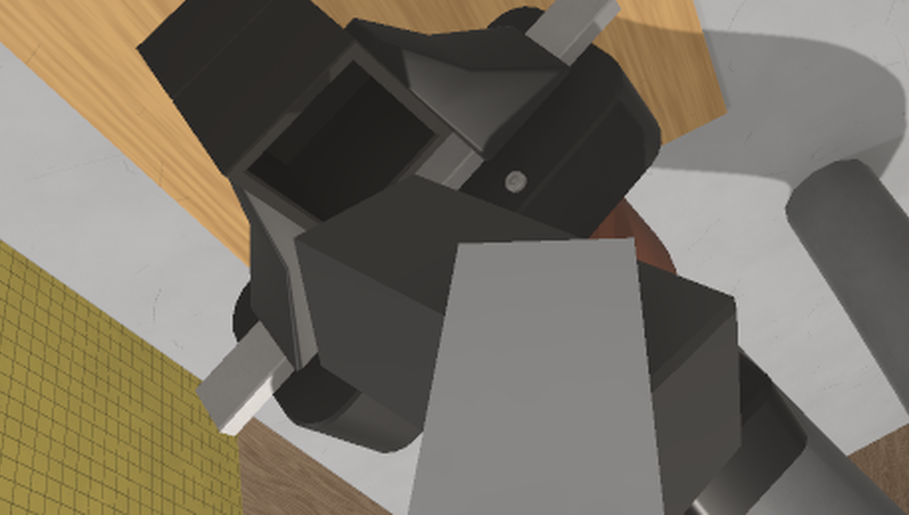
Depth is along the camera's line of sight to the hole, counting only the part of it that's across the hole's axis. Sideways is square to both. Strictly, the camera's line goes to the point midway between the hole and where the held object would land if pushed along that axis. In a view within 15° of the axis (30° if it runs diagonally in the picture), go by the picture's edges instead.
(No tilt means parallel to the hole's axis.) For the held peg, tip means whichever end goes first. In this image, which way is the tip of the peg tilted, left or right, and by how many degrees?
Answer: Left, 16 degrees
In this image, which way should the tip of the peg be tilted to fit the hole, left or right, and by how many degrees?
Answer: Right, 16 degrees
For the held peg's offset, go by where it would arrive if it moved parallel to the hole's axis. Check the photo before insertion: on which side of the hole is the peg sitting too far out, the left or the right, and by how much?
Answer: The left, 9.9 mm
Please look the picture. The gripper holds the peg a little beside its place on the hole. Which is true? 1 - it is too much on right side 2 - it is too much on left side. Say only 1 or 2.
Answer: 2
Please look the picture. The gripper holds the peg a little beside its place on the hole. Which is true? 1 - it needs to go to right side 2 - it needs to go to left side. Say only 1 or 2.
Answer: 1
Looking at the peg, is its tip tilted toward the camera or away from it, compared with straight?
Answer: away
